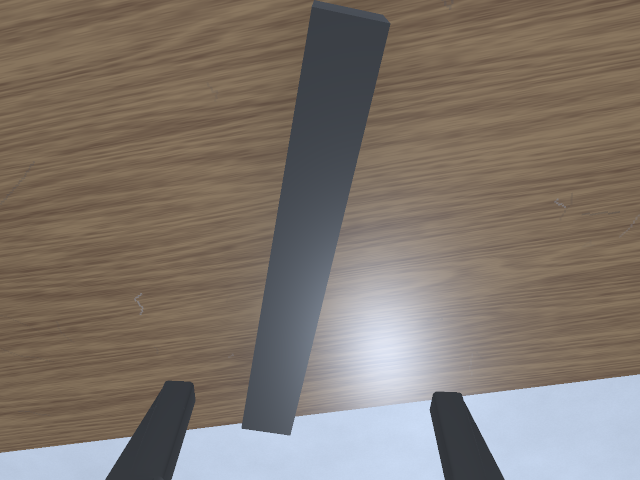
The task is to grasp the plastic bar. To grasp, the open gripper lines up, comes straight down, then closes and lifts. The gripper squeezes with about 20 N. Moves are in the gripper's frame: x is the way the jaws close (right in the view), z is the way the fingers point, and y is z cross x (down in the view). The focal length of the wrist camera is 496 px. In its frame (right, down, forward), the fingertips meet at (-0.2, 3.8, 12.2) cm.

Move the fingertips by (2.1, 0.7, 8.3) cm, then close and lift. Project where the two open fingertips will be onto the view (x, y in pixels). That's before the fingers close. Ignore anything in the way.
(298, 247) and (444, 253)

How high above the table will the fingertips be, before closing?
0.7 cm

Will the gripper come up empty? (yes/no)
yes

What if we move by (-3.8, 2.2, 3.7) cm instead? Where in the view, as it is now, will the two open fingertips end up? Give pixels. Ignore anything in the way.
(114, 349) and (288, 356)

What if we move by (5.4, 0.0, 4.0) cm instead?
(396, 301) and (580, 308)

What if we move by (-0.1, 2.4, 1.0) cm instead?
(207, 424) and (408, 432)

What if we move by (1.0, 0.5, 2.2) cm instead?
(247, 346) and (447, 354)

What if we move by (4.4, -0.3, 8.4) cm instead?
(358, 224) and (506, 230)

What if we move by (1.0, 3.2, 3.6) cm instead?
(258, 378) and (428, 385)

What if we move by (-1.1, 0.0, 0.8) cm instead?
(158, 366) and (381, 375)
